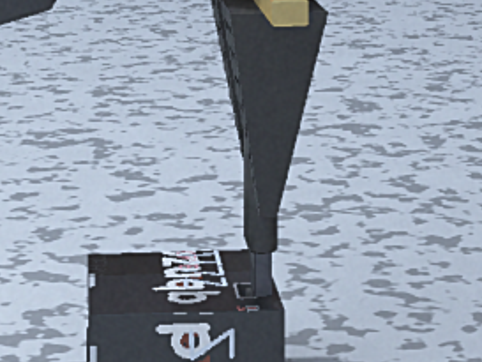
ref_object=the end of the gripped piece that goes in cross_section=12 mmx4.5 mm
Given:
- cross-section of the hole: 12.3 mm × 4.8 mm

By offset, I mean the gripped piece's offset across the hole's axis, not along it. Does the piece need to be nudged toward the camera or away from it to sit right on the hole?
Away from it
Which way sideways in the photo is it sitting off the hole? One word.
right
